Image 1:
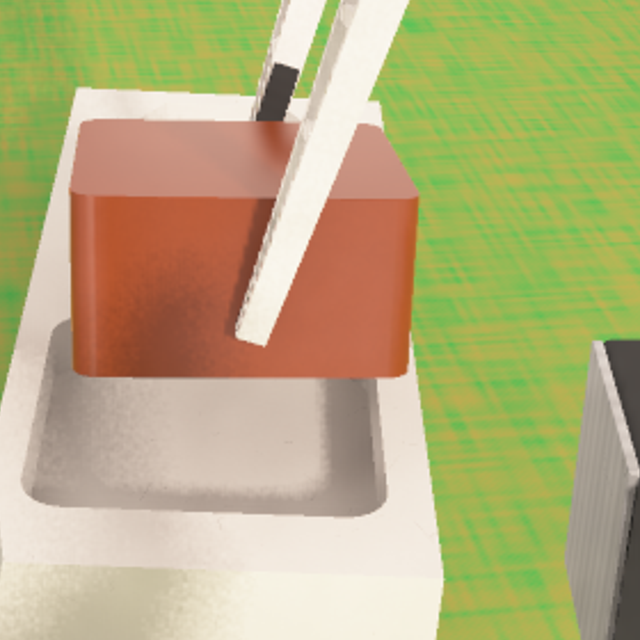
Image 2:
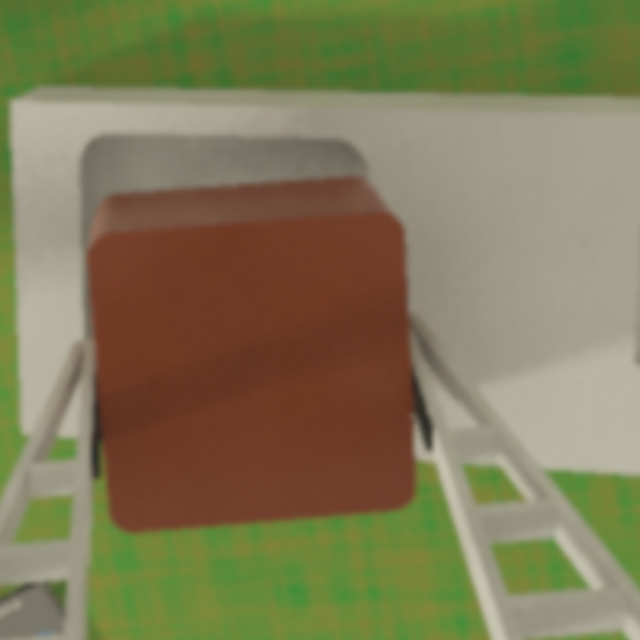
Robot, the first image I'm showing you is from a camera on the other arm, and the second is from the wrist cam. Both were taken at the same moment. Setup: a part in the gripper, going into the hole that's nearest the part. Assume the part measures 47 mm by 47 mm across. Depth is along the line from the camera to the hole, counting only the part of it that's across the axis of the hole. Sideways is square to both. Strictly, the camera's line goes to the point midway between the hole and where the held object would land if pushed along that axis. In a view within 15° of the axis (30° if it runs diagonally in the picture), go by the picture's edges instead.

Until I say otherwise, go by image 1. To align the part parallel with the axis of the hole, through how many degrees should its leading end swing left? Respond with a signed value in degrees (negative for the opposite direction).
1
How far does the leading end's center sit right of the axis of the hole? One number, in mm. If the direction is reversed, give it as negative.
3.4
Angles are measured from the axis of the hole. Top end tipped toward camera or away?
away
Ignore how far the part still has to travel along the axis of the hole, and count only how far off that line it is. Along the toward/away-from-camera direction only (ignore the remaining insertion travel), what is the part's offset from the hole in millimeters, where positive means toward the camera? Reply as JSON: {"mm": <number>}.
{"mm": -5.7}
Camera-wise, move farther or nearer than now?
Nearer
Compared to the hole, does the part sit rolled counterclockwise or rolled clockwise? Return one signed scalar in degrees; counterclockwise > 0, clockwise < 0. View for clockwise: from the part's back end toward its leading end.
3
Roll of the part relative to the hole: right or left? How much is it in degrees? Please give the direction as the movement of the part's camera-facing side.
Right, 3°
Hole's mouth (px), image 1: (209, 408)
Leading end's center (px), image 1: (234, 322)
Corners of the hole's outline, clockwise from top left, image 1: (55, 313), (371, 327), (390, 519), (15, 505)
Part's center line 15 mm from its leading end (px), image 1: (236, 225)
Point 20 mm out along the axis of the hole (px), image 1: (212, 293)
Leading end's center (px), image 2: (244, 319)
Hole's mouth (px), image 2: (221, 277)
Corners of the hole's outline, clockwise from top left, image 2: (78, 131), (369, 139), (365, 422), (85, 405)
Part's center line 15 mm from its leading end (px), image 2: (250, 350)
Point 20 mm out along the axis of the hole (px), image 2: (202, 315)
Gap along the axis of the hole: 11.9 mm
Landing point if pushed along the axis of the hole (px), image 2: (253, 296)
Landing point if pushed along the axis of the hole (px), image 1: (231, 388)
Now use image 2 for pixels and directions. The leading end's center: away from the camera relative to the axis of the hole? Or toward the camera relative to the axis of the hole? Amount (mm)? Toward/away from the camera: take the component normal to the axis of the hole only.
Away, 0.7 mm
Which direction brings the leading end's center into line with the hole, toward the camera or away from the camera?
Toward
